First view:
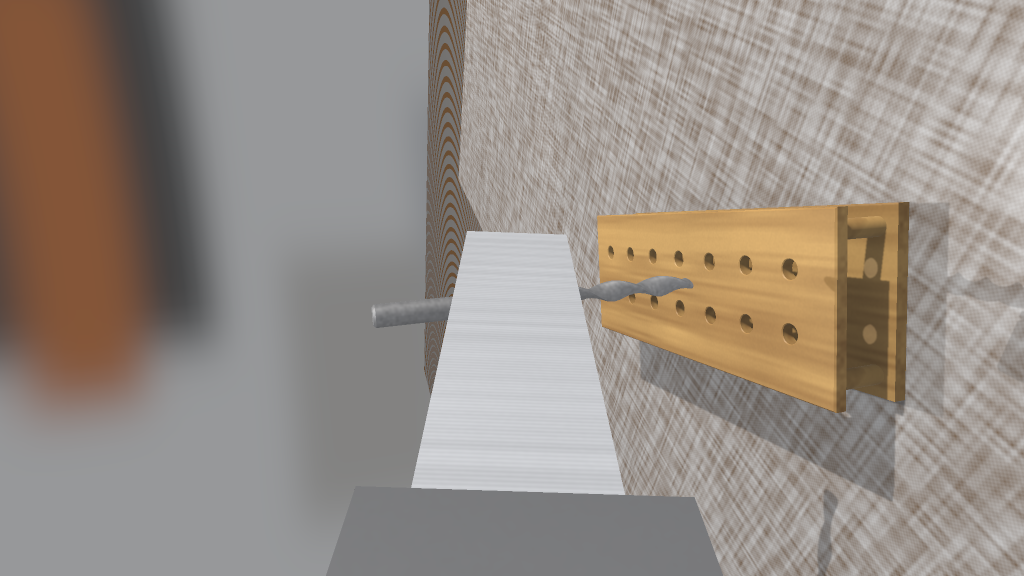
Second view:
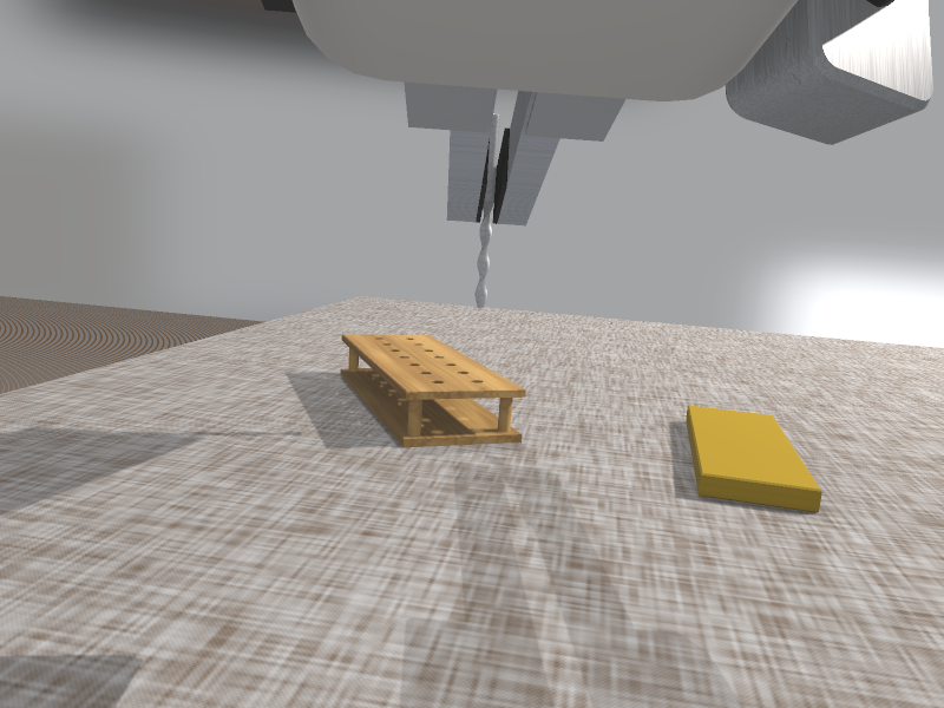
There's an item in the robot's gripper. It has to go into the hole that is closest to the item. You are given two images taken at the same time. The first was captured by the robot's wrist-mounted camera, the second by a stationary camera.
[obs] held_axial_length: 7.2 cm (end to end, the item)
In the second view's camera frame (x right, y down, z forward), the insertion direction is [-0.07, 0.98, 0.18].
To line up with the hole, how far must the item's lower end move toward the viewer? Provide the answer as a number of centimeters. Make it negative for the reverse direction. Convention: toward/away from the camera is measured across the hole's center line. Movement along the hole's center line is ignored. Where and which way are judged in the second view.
0.0
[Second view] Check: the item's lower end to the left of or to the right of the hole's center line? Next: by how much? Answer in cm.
Left, 0.1 cm
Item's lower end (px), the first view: [687, 283]
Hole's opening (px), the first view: [789, 269]
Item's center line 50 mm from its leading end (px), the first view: [480, 305]
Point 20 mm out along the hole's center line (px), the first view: [720, 276]
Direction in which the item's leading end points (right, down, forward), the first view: [0.95, -0.09, 0.29]
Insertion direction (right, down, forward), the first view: [0.95, -0.09, 0.29]
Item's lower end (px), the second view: [480, 307]
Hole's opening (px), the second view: [476, 381]
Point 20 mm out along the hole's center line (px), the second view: [480, 331]
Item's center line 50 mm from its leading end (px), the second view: [489, 175]
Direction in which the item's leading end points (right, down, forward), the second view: [-0.07, 0.98, 0.18]
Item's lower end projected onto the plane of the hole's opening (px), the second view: [474, 381]
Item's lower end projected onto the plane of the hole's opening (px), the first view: [789, 272]
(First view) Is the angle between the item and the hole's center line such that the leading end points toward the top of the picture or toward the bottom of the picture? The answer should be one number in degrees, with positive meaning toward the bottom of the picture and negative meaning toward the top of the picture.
0
